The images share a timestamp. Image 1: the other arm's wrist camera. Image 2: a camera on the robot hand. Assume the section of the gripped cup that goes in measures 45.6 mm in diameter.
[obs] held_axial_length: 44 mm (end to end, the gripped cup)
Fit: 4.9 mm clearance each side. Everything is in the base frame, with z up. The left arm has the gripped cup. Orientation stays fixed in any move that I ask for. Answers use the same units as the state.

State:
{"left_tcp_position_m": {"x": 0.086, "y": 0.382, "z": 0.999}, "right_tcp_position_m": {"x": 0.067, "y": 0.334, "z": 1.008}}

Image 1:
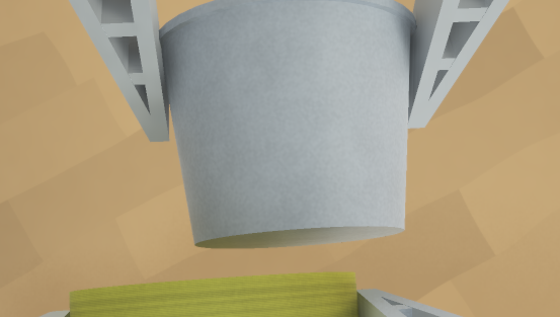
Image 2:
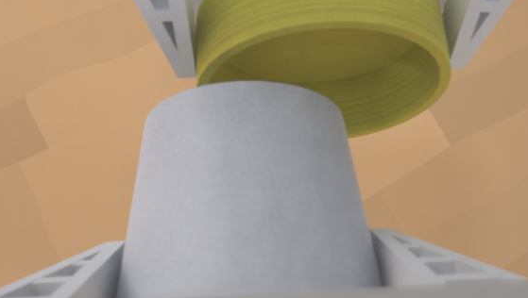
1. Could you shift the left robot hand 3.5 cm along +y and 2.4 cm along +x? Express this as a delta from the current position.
{"x": 0.024, "y": 0.035, "z": 0.000}
